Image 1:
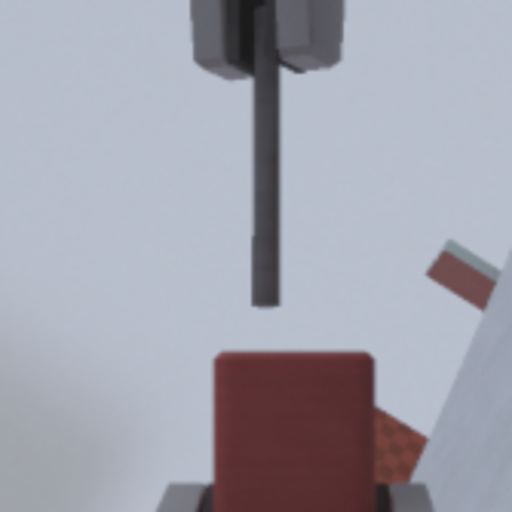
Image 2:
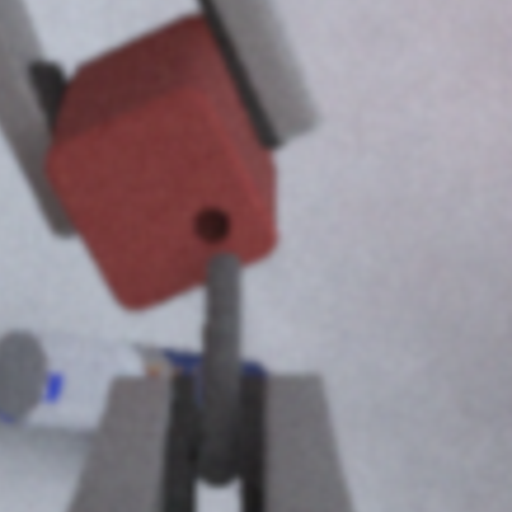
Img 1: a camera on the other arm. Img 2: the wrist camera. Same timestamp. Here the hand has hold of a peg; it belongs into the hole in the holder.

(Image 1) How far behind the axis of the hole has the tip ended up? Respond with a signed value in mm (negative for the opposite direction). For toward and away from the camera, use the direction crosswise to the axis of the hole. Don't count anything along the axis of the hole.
2.7

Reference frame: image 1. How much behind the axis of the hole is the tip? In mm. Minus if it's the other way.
2.7

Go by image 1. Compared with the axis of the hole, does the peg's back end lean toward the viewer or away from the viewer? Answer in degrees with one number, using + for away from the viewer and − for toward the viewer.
0

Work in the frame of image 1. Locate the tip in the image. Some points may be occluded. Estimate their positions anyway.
(265, 306)

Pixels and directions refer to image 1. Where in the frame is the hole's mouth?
(268, 354)

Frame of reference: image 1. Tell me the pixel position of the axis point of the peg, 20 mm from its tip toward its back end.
(266, 169)

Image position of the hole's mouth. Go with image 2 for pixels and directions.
(211, 227)

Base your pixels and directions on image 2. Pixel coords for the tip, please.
(224, 269)

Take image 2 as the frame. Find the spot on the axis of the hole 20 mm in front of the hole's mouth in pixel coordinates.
(207, 300)

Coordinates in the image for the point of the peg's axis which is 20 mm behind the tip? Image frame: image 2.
(221, 348)

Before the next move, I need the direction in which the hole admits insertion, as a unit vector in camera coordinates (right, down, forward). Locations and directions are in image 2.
[0.00, -0.34, 0.94]

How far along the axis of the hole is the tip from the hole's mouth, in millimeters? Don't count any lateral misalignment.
7.0 mm

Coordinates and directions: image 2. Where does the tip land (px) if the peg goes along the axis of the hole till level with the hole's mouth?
(225, 244)

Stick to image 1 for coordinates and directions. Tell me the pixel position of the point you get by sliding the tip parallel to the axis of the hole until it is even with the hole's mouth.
(265, 355)

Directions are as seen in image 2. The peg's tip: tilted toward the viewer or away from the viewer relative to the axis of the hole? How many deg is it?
0 deg
